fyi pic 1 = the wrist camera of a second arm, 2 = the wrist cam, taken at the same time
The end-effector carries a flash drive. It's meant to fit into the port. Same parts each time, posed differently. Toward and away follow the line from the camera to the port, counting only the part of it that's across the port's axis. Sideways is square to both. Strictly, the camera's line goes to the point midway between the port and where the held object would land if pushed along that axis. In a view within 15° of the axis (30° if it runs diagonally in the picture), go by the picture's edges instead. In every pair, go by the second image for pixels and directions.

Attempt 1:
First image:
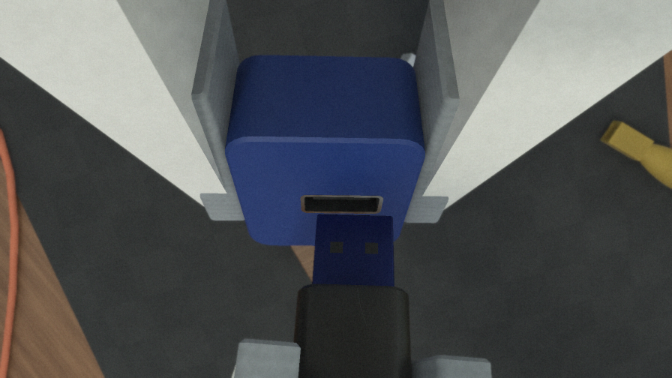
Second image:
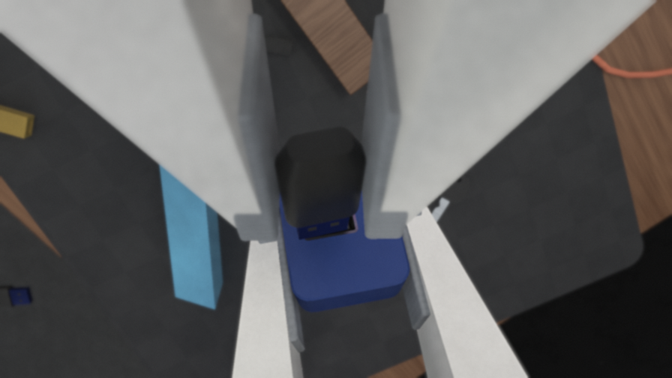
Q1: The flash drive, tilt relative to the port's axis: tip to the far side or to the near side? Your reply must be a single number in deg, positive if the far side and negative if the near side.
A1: -1

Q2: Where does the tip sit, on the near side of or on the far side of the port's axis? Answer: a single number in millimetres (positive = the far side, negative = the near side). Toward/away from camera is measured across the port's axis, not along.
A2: -1

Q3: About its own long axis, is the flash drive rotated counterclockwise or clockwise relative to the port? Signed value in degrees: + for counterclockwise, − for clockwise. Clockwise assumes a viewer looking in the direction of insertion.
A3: 3
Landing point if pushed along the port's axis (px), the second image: [322, 231]

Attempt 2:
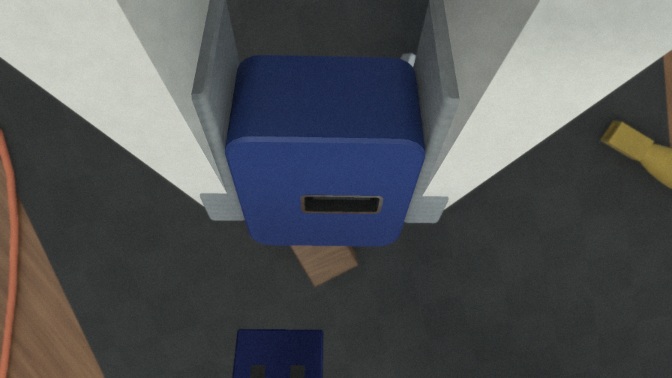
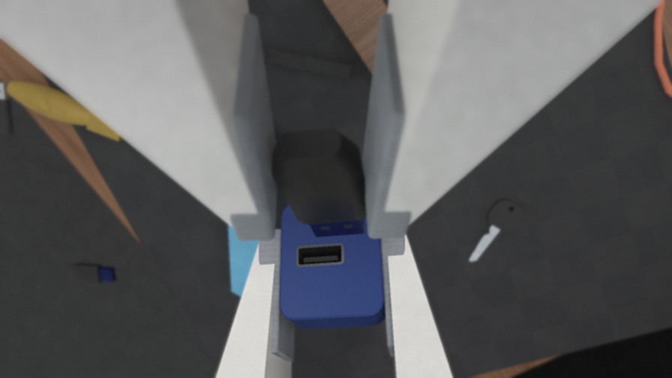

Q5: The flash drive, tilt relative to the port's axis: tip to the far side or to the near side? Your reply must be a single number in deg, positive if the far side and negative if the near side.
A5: -1

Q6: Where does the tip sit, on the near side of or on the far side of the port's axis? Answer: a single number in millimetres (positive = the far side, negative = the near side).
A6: -4

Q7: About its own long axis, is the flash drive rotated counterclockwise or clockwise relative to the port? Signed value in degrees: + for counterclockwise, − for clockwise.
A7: 0
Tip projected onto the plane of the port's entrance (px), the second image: [350, 253]

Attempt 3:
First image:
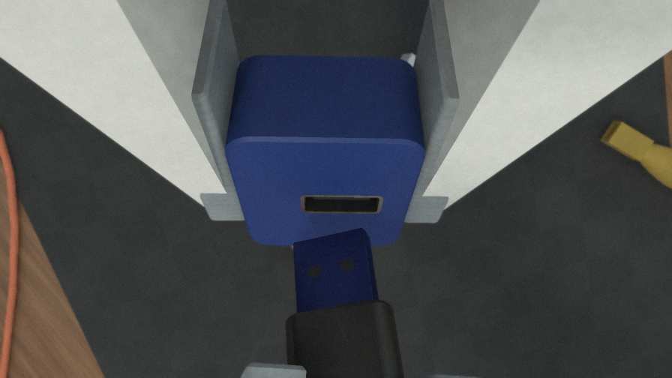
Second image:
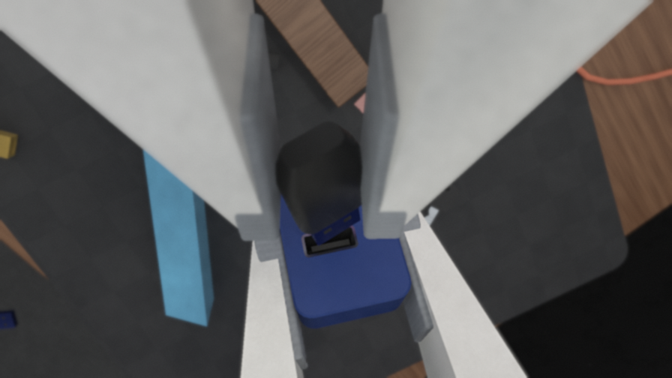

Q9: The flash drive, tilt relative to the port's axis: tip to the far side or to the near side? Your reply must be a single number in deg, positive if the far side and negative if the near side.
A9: 0

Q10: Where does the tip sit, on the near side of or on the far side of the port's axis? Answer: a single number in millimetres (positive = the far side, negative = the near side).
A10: 2

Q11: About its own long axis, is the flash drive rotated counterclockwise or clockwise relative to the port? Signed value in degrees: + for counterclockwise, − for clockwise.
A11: 19
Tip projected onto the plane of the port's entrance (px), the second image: [335, 234]

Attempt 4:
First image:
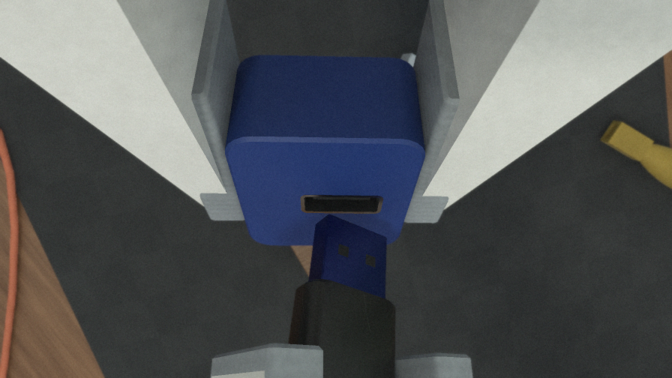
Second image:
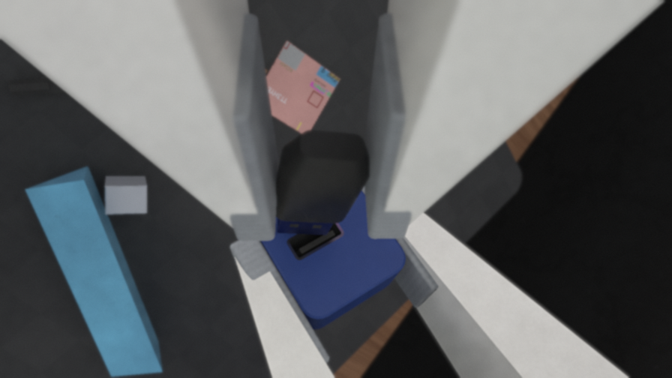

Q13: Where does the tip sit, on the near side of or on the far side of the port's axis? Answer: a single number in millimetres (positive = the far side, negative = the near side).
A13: 2

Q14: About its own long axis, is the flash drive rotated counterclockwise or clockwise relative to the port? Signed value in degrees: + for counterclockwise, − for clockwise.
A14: -31
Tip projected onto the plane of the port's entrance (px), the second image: [302, 230]

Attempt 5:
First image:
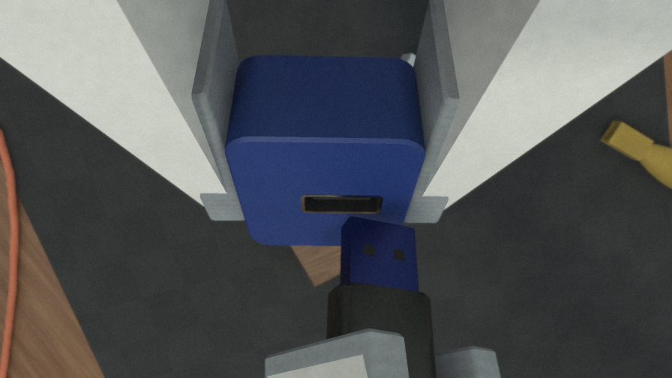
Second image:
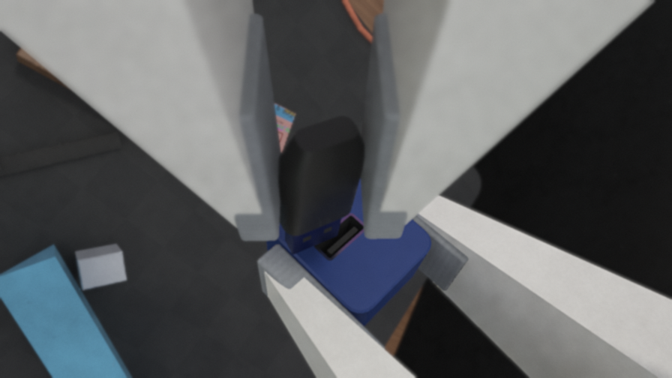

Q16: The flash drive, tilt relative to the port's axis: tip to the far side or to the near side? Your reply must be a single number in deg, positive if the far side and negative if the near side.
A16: -1

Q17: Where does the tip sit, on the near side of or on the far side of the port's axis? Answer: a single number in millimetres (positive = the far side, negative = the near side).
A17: -3

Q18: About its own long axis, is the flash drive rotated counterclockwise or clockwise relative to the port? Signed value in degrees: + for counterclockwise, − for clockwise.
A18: -17
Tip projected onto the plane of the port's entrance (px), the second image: [310, 241]
